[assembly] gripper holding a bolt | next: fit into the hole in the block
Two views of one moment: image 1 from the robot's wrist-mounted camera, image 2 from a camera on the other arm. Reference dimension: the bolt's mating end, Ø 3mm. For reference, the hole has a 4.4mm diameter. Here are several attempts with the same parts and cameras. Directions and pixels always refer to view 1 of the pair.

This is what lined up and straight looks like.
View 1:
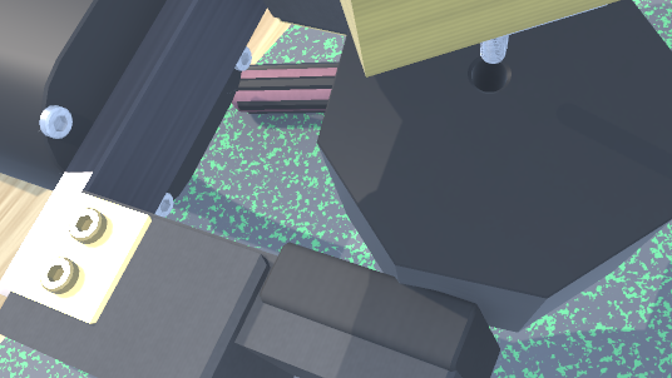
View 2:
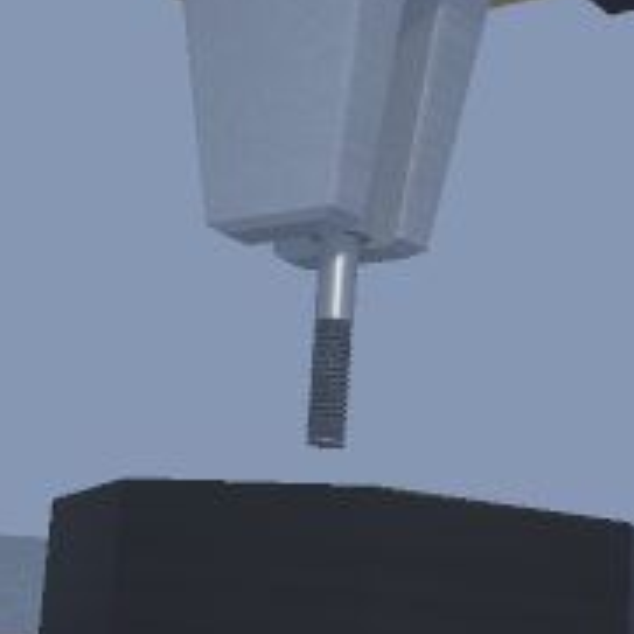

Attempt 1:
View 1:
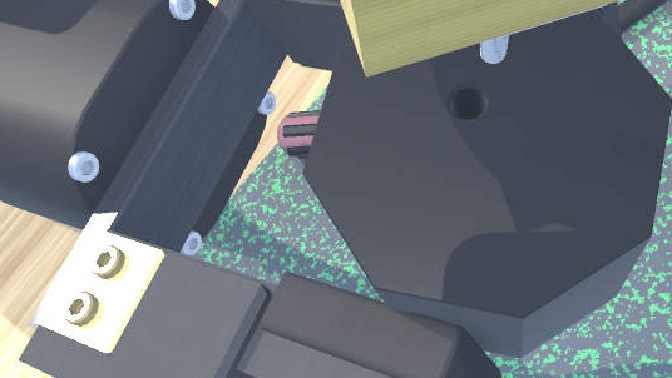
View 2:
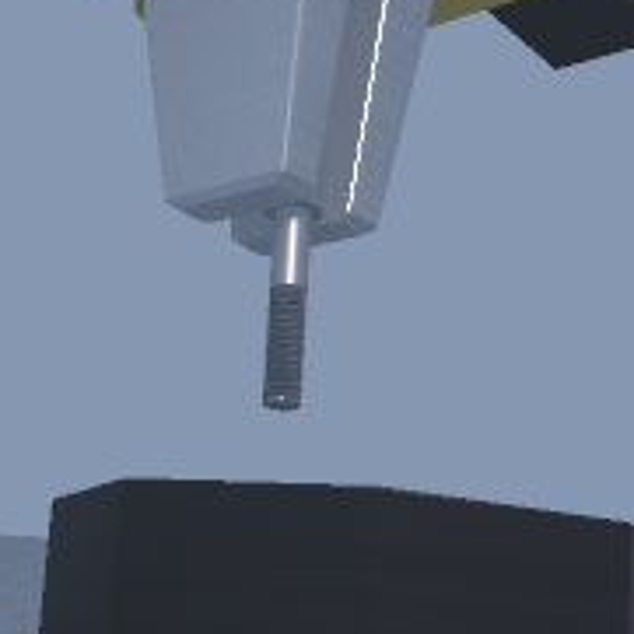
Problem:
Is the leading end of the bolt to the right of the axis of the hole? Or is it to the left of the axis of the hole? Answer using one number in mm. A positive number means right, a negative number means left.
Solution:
3.5
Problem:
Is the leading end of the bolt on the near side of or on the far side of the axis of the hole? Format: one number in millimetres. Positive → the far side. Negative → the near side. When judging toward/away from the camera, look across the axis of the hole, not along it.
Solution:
1.5
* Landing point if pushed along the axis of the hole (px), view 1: [494, 88]
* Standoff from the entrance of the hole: 8.3 mm

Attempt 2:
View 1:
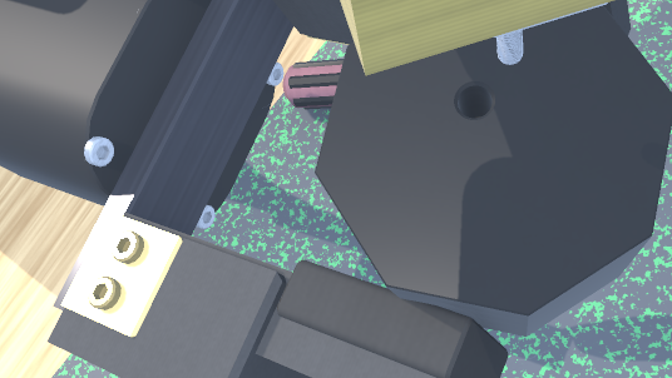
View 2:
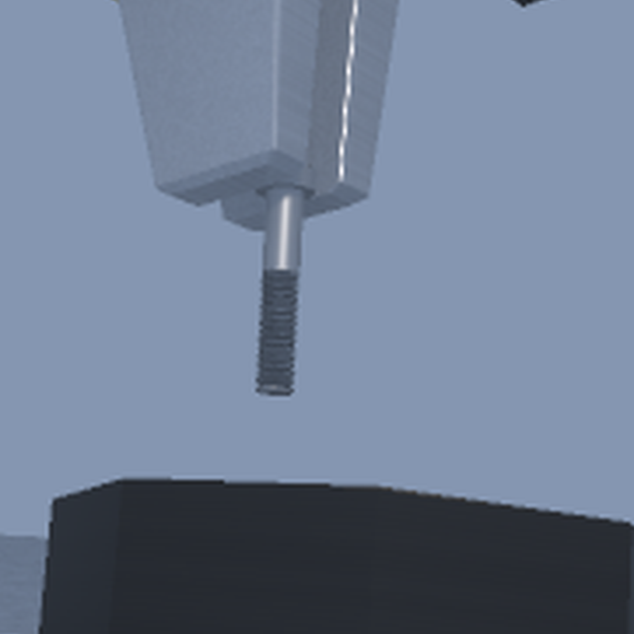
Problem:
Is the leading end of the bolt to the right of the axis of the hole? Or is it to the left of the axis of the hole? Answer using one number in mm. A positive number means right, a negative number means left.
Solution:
4.8
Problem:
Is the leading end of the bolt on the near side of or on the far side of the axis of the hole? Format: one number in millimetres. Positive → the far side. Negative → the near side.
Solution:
1.2
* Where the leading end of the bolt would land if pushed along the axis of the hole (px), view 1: [511, 87]
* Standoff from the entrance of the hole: 9.4 mm

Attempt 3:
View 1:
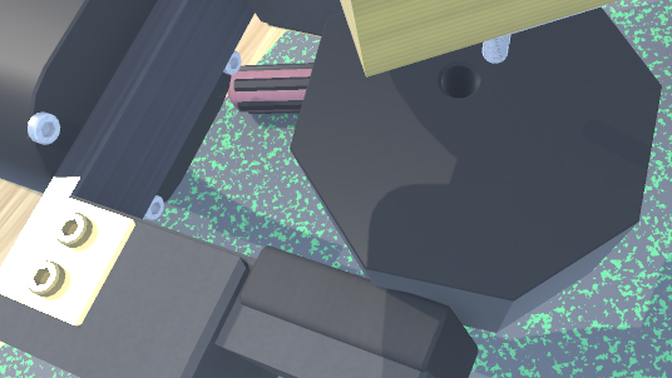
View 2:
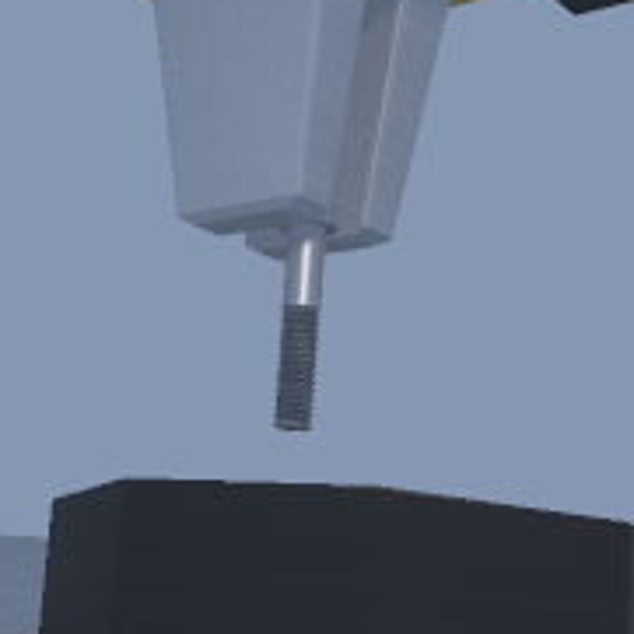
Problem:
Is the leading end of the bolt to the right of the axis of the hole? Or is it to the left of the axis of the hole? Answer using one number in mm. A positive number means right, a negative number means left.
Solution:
4.0
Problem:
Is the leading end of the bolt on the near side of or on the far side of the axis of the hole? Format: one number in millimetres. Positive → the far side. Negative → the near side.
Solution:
0.5
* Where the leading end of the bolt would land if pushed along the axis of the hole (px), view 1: [491, 79]
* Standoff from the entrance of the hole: 6.8 mm

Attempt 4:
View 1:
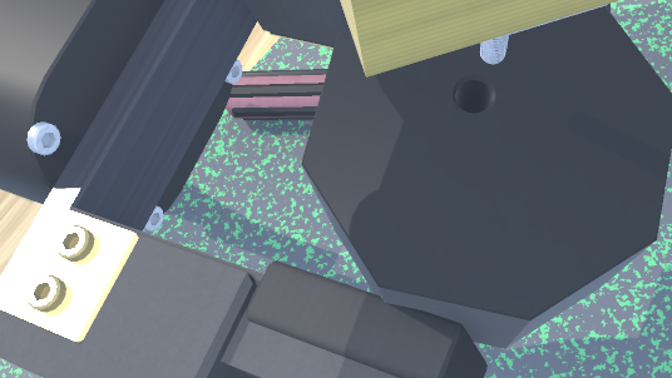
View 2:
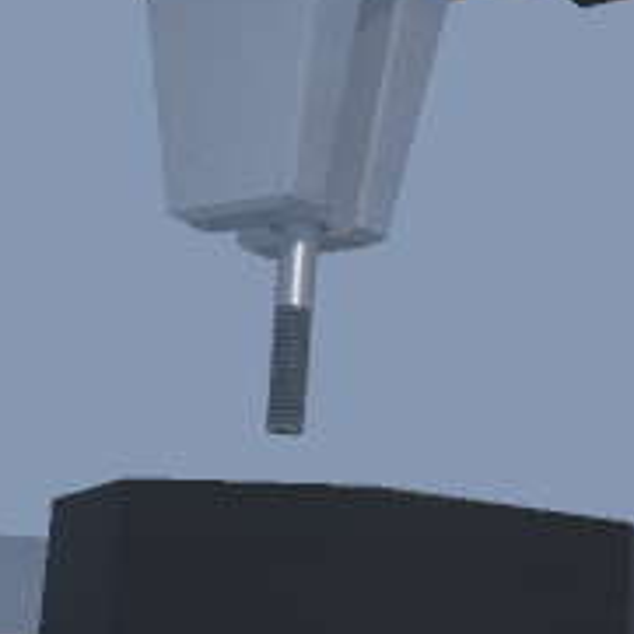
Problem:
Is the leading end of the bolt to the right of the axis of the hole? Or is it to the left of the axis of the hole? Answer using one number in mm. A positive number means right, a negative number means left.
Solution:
1.5
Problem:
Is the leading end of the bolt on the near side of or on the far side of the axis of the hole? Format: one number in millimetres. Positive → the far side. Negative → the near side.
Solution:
2.6
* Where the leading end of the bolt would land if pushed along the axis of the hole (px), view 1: [488, 77]
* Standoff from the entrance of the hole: 6.0 mm
